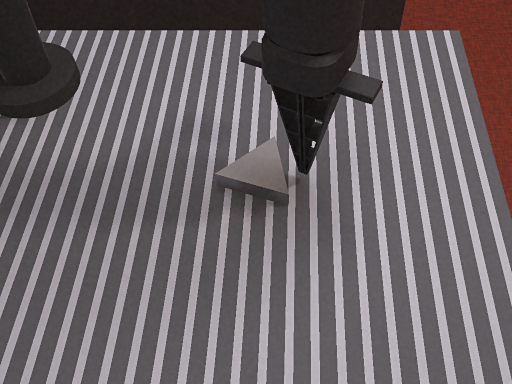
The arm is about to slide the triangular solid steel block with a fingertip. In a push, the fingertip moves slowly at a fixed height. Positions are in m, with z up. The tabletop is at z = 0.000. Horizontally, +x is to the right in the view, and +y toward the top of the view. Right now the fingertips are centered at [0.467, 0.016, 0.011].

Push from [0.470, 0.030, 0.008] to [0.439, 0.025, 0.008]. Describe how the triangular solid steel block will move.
It slides, and turns counterclockwise by about 15° (seen from above).
